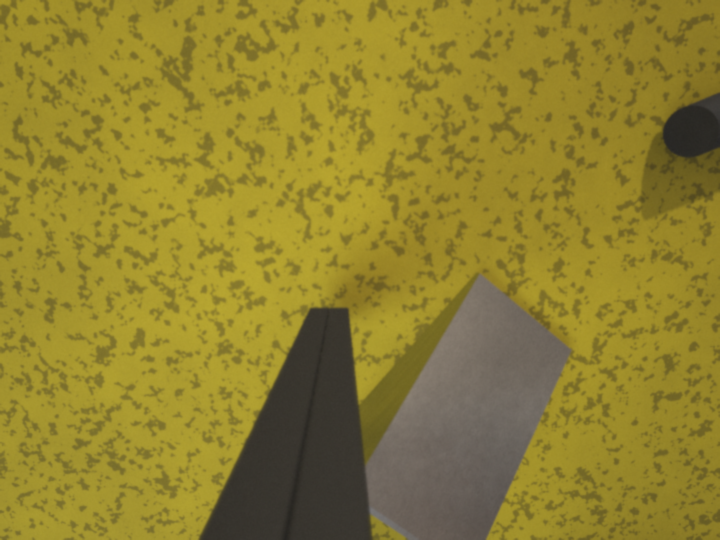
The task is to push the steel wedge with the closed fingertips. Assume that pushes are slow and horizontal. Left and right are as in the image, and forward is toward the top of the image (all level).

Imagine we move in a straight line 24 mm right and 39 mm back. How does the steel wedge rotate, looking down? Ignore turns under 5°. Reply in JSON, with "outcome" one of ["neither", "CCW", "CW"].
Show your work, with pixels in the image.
The push goes from (330, 320) to (394, 418).
In the image, it goes mostly down.
The center of mass is at (446, 421). Projected to the push's height, it's at (443, 414).
The push's line passes left of the center of mass.
Pushing down, left of the center of mass, turns it counterclockwise.
Answer: {"outcome": "CCW"}
